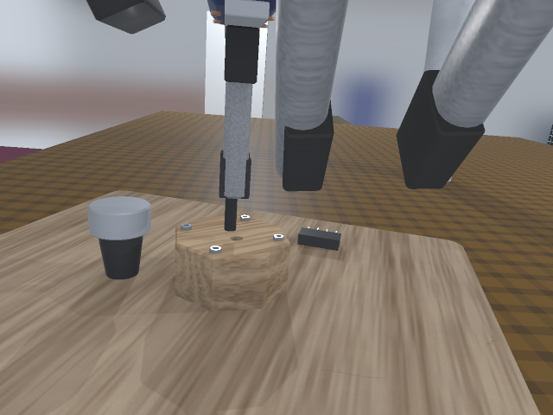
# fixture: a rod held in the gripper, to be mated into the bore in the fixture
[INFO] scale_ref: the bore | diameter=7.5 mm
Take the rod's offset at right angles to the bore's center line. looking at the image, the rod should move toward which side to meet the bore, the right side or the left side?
the right side
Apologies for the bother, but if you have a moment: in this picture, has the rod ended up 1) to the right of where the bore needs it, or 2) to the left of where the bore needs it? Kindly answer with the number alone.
2
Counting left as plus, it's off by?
4.0 mm
